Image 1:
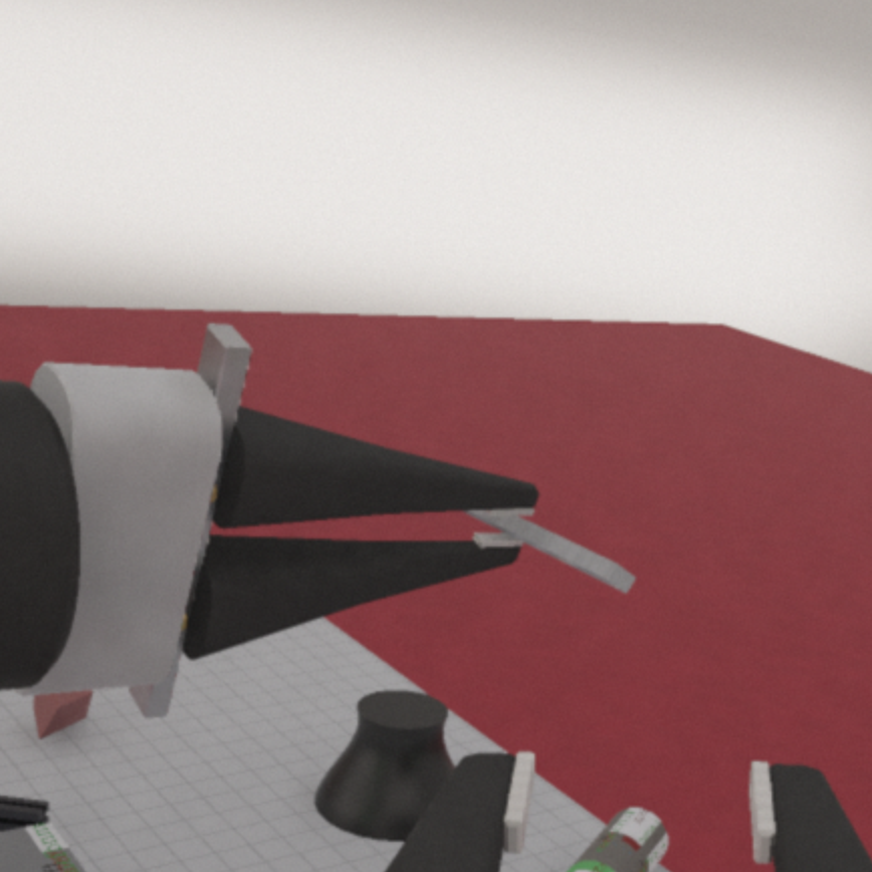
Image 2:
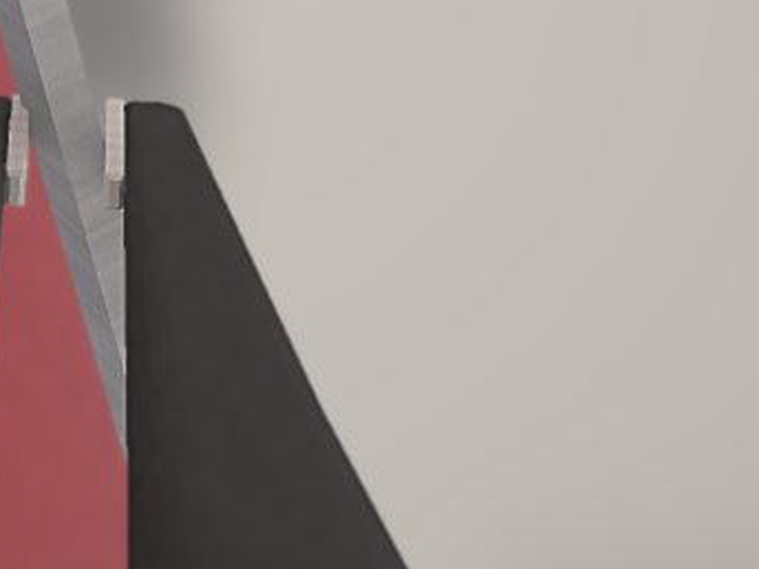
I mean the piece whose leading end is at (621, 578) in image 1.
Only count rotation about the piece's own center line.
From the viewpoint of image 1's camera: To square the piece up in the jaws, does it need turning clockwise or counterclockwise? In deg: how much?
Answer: counterclockwise, 30 degrees
